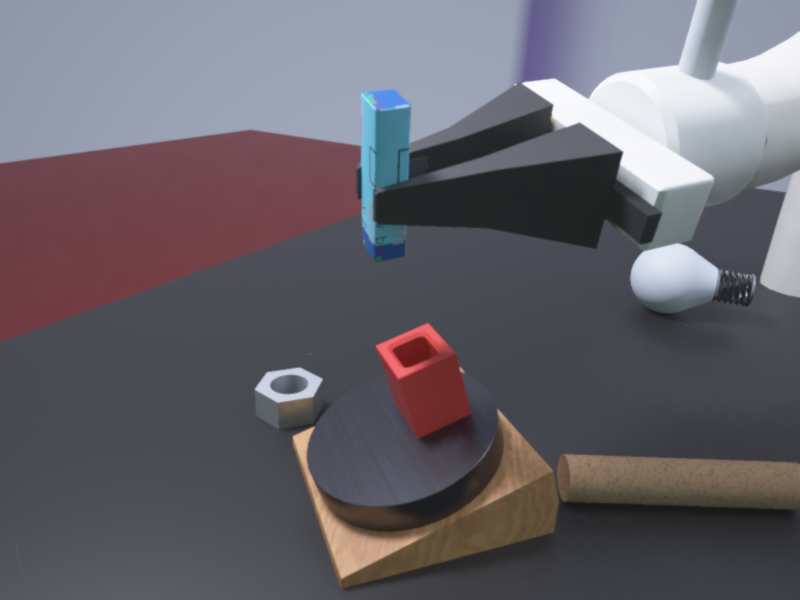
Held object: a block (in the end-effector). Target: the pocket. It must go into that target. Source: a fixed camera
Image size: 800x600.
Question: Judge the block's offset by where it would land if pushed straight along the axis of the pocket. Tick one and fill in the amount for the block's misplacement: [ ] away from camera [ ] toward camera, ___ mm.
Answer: Away from camera, 1.6 mm

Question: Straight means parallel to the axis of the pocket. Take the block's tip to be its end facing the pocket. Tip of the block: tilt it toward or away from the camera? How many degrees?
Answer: Toward, 12.4°

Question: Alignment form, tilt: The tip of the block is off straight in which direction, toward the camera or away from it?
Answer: The tip is off straight by 12.4° away from the camera.

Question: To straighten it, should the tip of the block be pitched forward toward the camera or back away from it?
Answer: The tip should be pitched forward toward the camera.

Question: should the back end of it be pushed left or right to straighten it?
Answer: left

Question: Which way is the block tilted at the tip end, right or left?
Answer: Left

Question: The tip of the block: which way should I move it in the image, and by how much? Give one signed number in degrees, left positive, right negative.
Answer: -14.5°
